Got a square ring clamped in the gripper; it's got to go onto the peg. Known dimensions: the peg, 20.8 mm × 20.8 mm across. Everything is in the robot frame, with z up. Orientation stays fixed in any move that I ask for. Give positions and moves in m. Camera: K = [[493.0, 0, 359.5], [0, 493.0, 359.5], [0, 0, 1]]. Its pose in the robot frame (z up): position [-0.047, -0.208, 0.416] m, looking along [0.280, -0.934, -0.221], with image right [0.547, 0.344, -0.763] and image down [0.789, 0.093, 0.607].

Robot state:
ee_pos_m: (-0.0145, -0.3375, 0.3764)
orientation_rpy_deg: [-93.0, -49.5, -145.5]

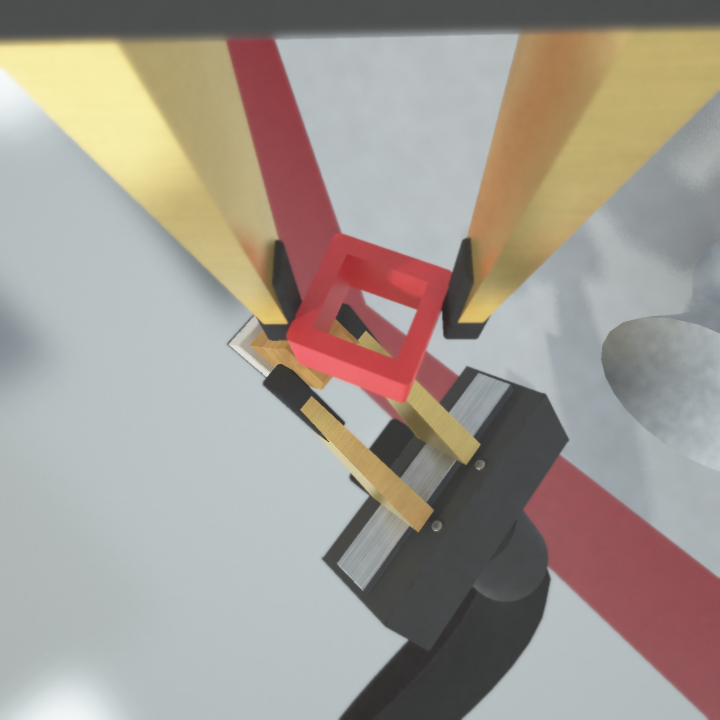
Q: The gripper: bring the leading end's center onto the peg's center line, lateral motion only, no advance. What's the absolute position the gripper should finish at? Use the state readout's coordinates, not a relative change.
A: (-0.0156, -0.3369, 0.3856)
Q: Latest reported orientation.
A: [-93.0, -49.5, -145.5]
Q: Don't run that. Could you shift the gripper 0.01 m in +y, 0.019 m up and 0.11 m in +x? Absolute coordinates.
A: (0.0955, -0.3275, 0.3954)
